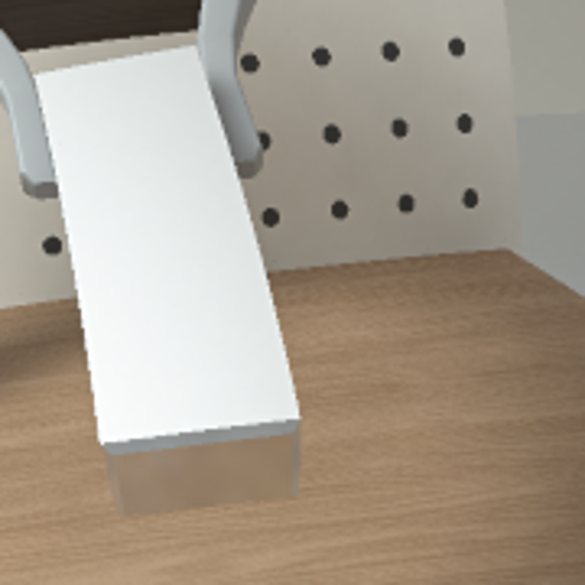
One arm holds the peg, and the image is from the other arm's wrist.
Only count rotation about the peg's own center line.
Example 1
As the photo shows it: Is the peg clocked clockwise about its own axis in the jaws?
no
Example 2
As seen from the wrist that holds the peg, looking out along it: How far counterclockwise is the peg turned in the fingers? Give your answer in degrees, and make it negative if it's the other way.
-5
